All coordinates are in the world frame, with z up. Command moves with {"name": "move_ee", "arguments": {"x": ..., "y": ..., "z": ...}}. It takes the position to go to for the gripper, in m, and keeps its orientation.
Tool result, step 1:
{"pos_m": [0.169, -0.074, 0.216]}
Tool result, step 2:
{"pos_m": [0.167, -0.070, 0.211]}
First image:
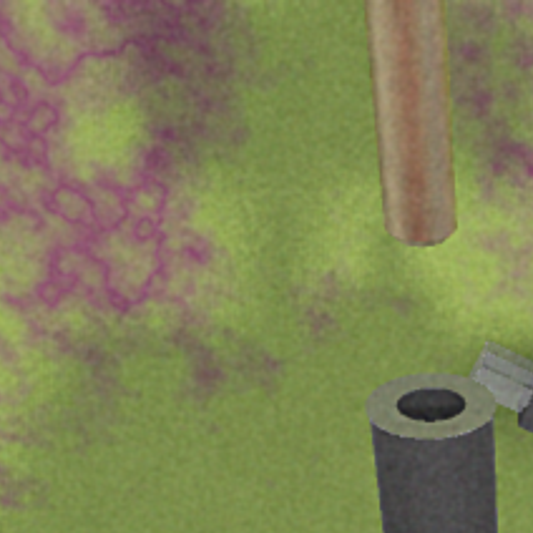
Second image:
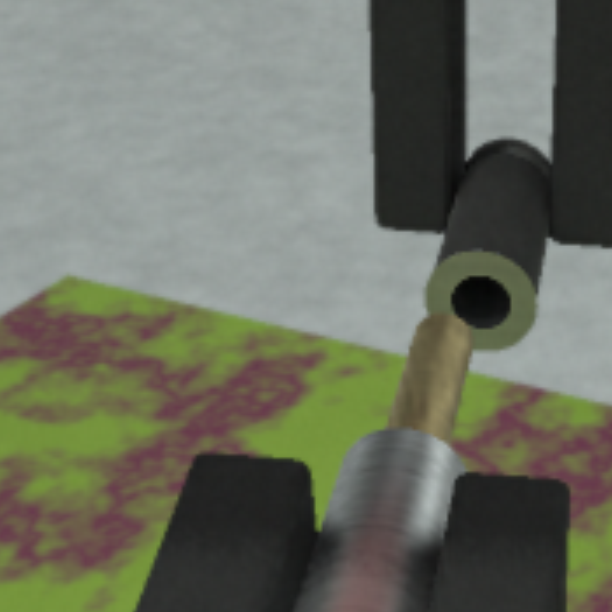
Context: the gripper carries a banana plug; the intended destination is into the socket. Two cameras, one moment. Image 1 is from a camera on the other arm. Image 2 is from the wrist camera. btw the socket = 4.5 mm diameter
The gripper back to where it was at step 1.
{"name": "move_ee", "arguments": {"x": 0.169, "y": -0.074, "z": 0.216}}
